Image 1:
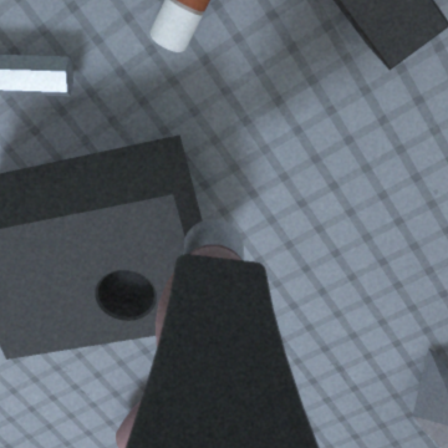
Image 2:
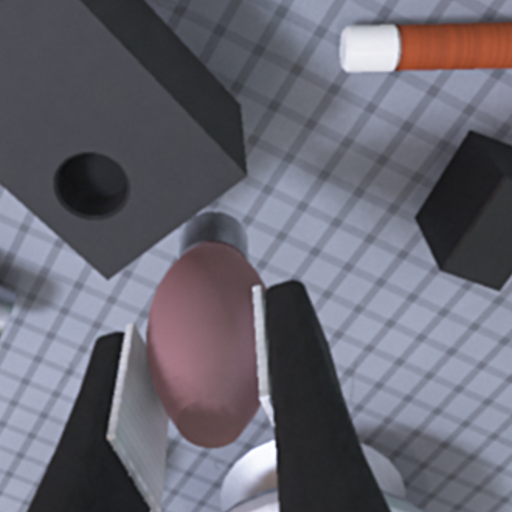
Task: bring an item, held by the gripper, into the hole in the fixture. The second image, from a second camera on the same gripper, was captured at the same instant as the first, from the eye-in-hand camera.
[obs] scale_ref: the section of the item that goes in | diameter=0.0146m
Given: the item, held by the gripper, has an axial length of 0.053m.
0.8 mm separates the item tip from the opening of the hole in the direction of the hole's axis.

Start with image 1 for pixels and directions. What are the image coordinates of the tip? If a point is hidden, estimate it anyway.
(213, 243)
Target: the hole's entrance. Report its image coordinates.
(125, 295)
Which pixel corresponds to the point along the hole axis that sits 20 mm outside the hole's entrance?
(115, 346)
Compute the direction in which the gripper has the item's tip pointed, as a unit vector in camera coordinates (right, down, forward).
[0.08, -0.47, 0.88]
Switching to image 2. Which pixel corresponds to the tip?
(213, 239)
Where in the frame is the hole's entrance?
(91, 187)
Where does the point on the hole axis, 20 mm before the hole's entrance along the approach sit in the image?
(76, 237)
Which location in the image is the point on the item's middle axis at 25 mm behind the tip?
(212, 311)
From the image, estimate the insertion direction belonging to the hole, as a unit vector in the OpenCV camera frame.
[0.07, -0.47, 0.88]
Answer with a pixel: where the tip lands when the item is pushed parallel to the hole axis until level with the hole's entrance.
(213, 237)
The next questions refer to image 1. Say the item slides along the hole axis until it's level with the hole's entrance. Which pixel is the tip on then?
(213, 242)
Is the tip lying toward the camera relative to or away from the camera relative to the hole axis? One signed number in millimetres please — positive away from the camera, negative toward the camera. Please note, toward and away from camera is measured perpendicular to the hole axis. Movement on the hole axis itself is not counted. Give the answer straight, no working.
-19.2
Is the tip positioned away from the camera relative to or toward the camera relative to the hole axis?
Toward
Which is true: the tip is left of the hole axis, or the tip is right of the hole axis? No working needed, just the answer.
Right
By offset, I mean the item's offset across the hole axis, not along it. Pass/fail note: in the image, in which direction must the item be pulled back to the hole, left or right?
Left
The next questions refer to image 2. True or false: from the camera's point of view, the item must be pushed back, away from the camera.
False
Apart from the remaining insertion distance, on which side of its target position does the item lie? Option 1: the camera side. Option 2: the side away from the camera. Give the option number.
2
